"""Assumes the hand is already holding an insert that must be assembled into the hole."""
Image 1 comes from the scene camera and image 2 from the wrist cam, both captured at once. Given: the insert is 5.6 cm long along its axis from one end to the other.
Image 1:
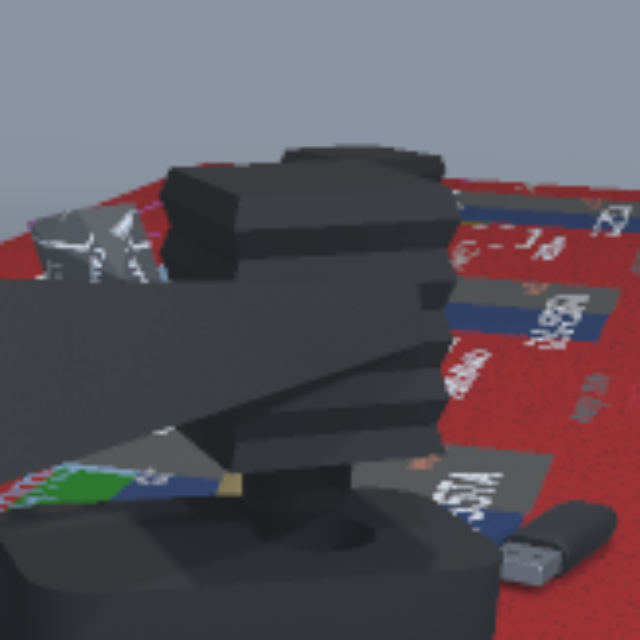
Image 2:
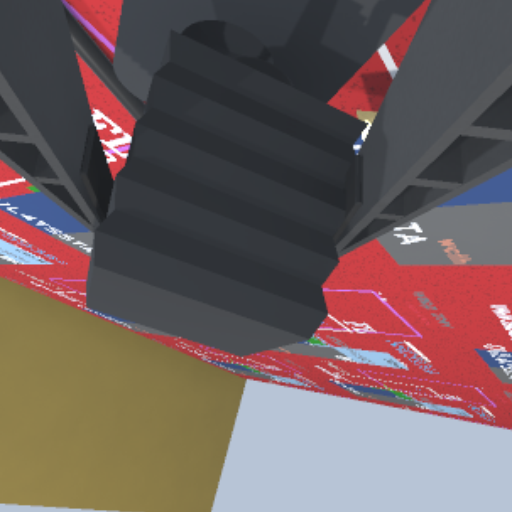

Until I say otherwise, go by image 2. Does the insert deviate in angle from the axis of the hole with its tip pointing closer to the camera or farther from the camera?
farther
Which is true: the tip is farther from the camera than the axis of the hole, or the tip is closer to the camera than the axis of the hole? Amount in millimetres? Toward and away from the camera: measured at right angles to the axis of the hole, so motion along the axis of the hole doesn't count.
0 mm
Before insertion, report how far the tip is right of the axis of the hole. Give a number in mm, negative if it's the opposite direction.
8
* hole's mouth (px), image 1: x=312, y=532
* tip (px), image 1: x=296, y=498
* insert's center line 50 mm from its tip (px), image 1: x=304, y=215
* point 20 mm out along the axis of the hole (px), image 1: x=320, y=421
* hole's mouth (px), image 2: x=226, y=61
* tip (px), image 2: x=253, y=88
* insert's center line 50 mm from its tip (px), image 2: x=192, y=291
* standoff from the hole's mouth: 4 mm
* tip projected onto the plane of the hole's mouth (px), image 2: x=258, y=74
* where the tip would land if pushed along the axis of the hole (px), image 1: x=294, y=519
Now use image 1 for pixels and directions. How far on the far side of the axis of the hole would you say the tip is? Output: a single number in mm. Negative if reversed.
7
